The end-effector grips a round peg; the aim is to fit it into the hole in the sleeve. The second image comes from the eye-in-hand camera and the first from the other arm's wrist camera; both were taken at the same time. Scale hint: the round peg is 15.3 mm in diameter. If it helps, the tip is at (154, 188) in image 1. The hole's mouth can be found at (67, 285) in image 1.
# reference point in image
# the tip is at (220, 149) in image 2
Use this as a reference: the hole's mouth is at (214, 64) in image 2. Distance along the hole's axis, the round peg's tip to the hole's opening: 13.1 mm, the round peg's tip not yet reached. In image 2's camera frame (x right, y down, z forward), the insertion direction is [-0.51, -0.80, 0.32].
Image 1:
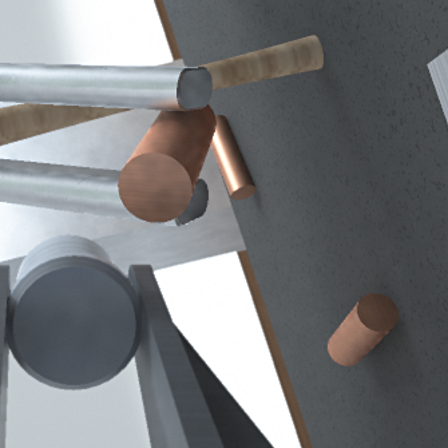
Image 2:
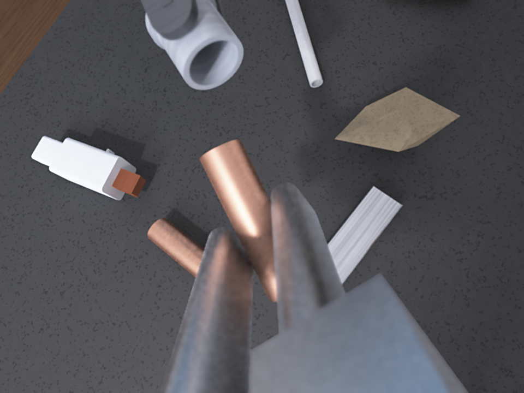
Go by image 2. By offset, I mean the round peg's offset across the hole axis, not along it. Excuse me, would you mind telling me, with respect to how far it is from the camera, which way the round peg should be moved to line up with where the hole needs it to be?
Nearer the camera
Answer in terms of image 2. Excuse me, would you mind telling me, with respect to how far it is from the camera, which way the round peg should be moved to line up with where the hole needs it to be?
Nearer the camera
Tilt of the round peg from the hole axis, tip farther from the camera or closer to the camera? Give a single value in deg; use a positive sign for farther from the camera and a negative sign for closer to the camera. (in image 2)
-20
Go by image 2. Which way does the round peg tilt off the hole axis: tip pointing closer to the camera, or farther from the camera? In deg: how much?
20° closer
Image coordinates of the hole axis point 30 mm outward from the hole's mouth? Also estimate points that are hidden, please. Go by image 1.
(61, 249)
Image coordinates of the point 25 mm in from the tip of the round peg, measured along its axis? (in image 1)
(171, 153)
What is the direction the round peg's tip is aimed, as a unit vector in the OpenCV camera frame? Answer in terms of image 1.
[-0.29, 0.30, -0.91]
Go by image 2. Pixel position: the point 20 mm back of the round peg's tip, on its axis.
(246, 202)
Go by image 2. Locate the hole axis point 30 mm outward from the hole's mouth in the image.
(267, 140)
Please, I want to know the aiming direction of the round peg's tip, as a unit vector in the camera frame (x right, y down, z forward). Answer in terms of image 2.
[-0.44, -0.90, -0.02]
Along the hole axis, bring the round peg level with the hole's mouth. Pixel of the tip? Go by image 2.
(202, 121)
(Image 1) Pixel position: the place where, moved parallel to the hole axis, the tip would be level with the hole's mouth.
(165, 199)
